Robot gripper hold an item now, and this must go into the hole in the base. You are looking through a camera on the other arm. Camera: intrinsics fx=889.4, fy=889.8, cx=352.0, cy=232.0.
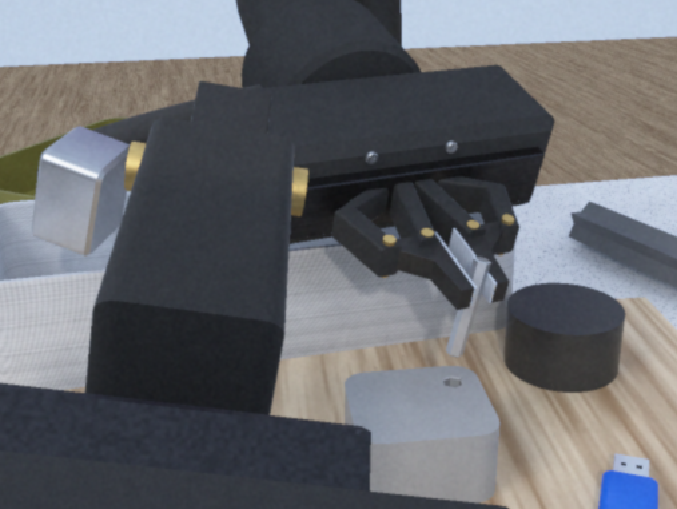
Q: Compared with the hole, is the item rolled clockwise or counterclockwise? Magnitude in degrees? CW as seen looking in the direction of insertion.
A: Hard to tell from this view: probably between 2 degrees counterclockwise and 36 degrees counterclockwise. A closer look or another angle would help.

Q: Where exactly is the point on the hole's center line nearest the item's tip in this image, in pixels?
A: [453, 353]

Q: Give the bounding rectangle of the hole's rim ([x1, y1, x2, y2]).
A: [443, 376, 461, 386]

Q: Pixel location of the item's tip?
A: [453, 353]

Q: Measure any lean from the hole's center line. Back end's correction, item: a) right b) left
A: b

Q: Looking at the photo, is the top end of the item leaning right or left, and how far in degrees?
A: Right, 13°

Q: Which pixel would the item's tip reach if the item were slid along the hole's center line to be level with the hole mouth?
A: [452, 381]

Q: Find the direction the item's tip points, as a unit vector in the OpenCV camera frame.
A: [-0.23, 0.92, 0.30]

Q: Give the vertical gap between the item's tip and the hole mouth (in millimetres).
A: 11 mm

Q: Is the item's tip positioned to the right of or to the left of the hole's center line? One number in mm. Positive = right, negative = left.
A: 0

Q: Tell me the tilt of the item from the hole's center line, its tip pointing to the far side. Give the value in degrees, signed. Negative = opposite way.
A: -6

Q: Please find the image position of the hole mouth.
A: [452, 381]
